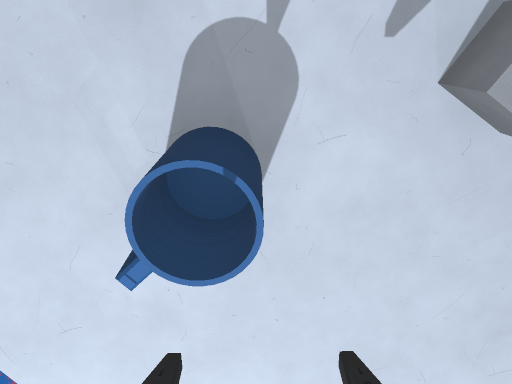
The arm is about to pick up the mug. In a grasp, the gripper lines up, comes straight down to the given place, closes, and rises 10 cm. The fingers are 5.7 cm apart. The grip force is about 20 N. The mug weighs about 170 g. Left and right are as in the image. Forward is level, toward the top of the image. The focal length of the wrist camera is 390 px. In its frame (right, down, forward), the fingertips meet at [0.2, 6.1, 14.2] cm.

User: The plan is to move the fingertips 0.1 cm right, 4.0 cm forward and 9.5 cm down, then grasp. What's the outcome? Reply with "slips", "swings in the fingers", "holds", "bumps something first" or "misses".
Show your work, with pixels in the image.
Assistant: Open fingertips: [208, 176] and [311, 175]
Their height above the table: 5.0 cm
Way in: clear.
The fingers overlap it by 3.2 cm from their tips.
Width at the pads: 0.7 cm
Once gripped, the pads press on it head-on.
Weight: about 170 g
Center of mass: [198, 200], 3.9 cm horizontally from the middle of where it's gripped
The pads can hold that.
Answer: holds

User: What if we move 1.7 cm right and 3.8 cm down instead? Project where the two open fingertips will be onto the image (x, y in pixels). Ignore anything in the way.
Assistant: [234, 298] and [359, 296]

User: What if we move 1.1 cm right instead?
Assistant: [213, 360] and [370, 358]

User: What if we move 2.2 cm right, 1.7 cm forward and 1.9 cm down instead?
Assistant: [242, 290] and [388, 288]

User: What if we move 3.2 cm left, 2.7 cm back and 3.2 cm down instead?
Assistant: [129, 354] and [252, 353]

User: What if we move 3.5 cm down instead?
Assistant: [195, 301] and [323, 300]
